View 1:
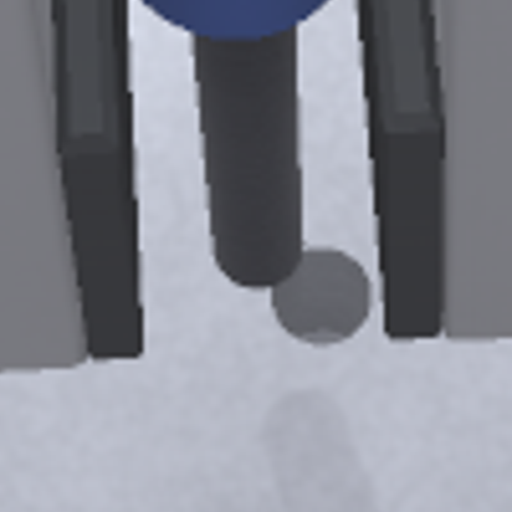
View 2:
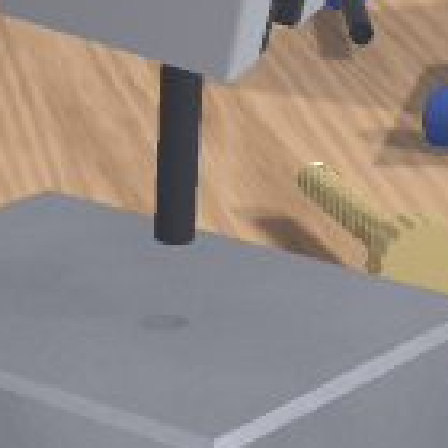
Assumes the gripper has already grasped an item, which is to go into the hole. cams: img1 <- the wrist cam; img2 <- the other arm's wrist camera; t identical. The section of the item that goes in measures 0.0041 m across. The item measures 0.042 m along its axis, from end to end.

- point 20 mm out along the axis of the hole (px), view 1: (319, 164)
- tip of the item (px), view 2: (174, 237)
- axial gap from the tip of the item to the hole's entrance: 8 mm
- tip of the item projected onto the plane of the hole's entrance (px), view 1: (261, 295)
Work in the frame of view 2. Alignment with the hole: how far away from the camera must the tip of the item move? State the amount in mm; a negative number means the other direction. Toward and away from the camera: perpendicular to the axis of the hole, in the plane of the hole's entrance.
-3
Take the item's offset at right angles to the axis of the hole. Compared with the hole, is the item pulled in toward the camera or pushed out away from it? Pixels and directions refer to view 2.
Pushed out
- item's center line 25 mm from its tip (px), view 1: (243, 28)
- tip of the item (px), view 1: (258, 246)
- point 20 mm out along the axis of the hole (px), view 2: (161, 128)
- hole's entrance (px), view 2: (163, 322)
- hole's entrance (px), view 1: (321, 296)
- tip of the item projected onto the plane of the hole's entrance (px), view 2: (174, 312)
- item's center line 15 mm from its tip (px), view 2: (180, 92)
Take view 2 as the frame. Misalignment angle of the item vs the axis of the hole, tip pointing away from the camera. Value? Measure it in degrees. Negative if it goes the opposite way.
1
